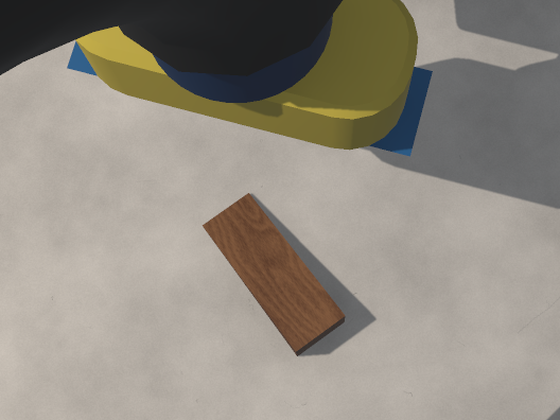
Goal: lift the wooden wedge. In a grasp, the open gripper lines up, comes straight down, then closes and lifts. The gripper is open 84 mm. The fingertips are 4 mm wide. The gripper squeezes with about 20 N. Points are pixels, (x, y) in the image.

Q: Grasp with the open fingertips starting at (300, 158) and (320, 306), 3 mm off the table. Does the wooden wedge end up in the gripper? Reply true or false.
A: false
